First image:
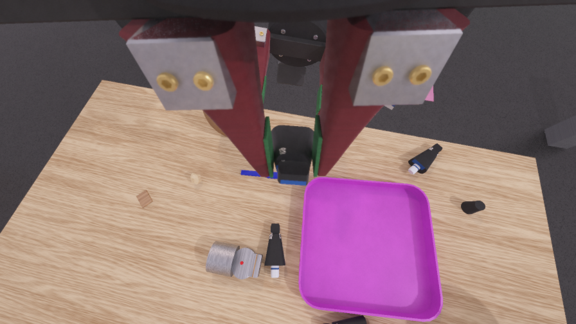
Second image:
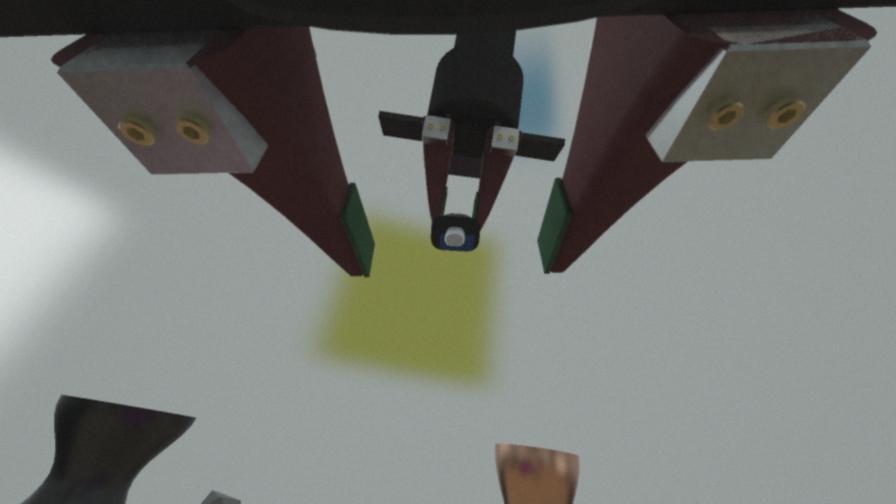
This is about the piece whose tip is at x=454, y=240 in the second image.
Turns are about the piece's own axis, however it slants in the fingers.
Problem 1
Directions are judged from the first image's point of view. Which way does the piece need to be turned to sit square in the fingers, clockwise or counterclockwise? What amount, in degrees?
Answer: 6° counterclockwise
